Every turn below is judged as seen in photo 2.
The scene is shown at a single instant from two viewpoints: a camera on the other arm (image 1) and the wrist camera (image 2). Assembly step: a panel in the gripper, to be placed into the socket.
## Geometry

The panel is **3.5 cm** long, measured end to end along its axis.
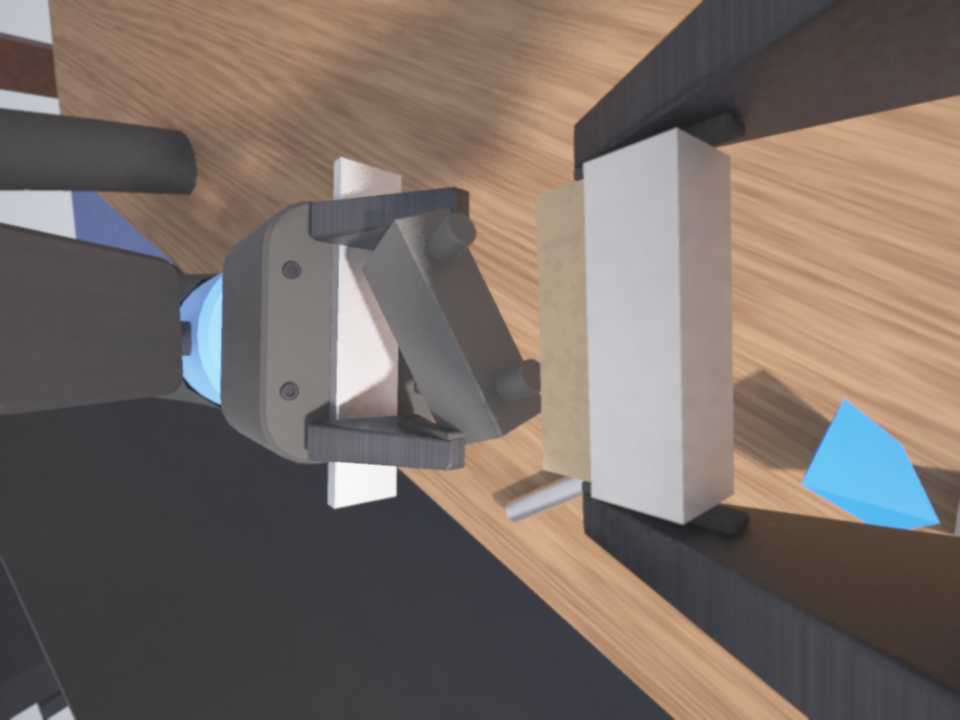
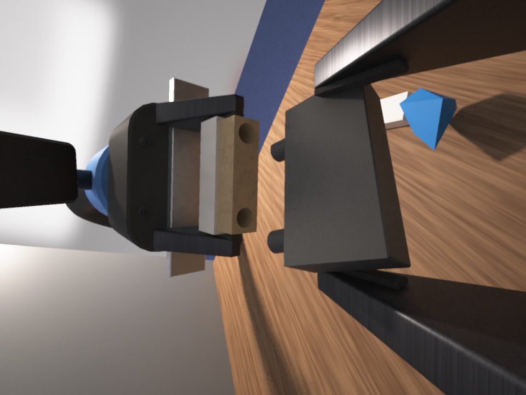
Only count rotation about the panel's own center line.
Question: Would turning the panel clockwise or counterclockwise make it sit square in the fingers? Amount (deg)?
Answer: counterclockwise, 23 degrees
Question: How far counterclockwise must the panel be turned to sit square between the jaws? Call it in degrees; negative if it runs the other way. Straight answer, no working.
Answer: 23
